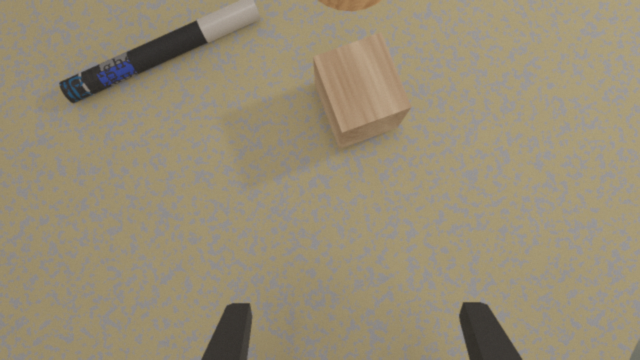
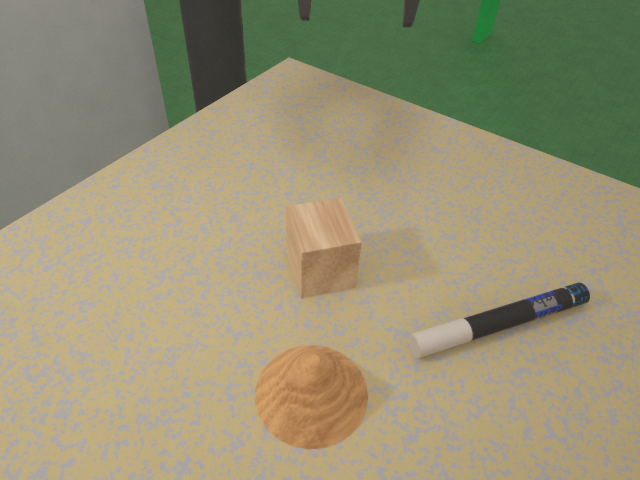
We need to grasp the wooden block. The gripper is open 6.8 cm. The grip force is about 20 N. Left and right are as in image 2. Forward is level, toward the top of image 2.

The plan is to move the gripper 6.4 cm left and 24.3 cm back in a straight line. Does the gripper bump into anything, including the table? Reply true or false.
false
